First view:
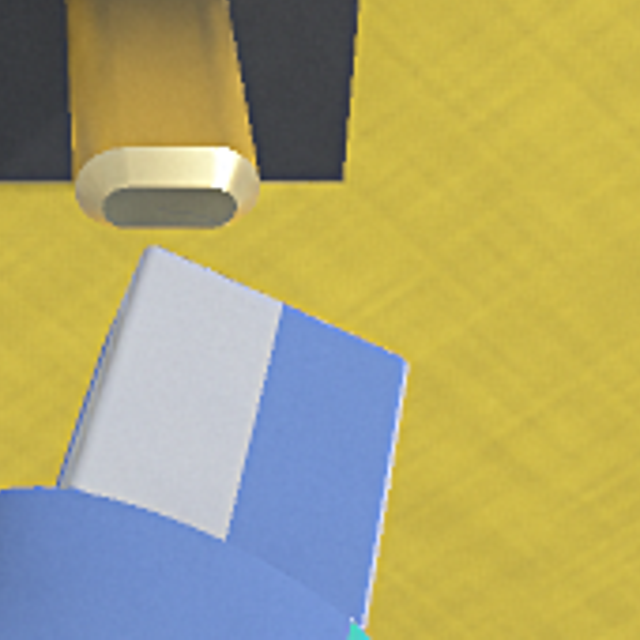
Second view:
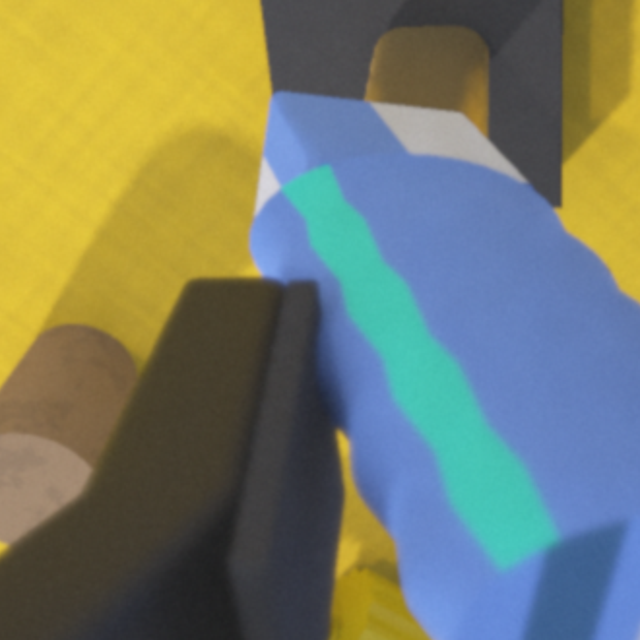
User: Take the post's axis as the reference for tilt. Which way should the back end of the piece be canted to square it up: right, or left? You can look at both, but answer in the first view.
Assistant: It should be canted right.
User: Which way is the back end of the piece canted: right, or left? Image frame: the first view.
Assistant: It's canted left.
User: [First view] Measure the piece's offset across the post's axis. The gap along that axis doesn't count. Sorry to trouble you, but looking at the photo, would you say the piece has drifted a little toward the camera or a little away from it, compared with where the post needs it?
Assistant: away
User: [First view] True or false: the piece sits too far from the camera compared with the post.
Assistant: True
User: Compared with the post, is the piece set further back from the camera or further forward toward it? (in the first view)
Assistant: Further back
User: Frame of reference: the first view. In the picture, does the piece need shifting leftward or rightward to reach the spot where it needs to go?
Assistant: It needs shifting leftward.
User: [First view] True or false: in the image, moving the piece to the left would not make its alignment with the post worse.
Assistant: True
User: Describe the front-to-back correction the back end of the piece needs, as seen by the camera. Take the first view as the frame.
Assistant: Leaning toward the camera
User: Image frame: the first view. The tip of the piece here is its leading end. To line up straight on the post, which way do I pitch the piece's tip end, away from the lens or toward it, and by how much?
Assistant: Away from the lens, 2°
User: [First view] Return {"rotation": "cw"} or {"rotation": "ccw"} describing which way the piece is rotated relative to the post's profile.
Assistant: {"rotation": "cw"}
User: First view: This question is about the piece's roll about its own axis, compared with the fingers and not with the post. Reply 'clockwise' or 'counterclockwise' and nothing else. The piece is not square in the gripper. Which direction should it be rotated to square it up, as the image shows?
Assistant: counterclockwise
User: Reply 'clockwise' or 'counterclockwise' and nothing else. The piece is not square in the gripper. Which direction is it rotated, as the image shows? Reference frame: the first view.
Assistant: clockwise
